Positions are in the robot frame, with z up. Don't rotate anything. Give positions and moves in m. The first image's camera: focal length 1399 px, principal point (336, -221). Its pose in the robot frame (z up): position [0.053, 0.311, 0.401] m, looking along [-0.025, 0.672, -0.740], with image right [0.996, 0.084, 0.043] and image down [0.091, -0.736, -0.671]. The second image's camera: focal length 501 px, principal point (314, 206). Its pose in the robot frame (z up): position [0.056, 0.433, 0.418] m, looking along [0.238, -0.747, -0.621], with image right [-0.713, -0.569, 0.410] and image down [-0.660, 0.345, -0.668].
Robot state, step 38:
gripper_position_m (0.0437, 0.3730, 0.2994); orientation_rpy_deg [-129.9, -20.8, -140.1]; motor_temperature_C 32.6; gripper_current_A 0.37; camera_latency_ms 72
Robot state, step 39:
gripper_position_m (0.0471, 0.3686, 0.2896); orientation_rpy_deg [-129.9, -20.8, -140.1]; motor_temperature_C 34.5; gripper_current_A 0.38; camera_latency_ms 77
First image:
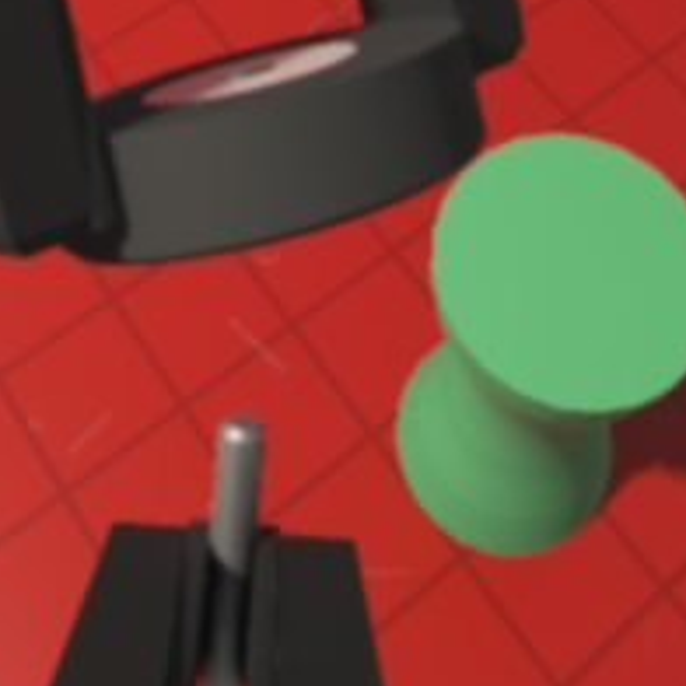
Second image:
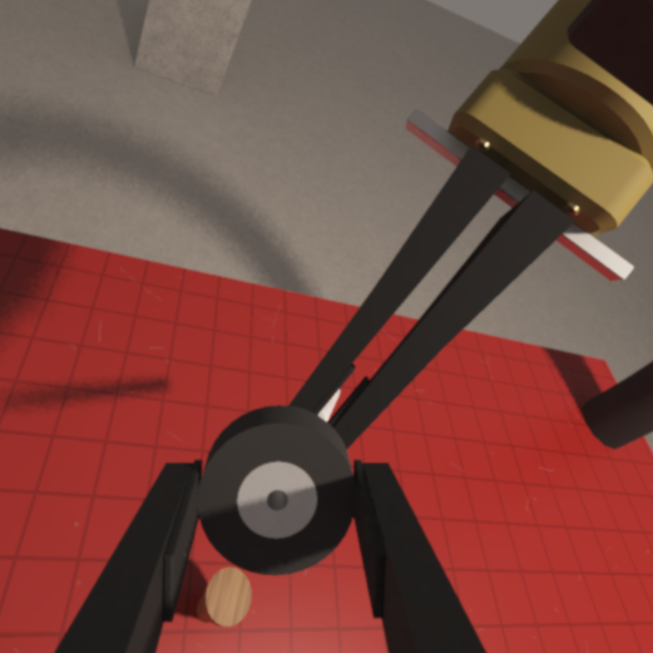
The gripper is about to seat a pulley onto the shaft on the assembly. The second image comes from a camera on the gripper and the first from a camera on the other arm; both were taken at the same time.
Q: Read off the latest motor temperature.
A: 34.5 C

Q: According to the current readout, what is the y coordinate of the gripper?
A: 0.3686 m
